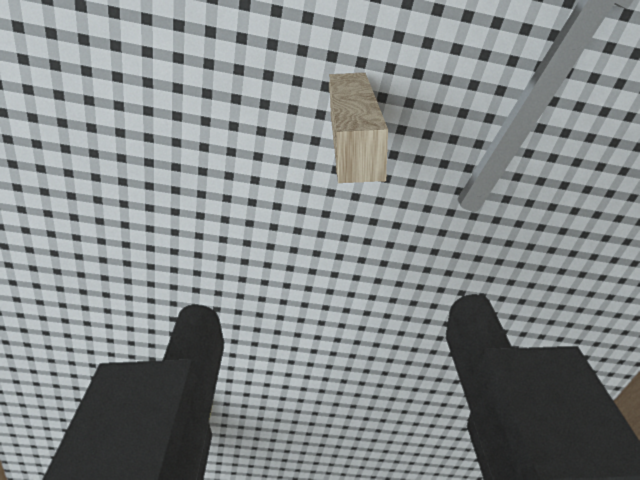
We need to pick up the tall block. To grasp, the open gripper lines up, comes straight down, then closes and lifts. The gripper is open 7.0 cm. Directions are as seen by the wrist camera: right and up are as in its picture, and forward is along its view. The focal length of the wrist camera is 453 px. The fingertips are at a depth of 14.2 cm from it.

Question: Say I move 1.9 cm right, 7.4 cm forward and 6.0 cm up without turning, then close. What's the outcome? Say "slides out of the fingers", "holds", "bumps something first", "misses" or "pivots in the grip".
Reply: misses

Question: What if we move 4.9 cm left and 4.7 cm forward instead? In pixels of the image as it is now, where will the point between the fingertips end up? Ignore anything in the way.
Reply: (213, 301)
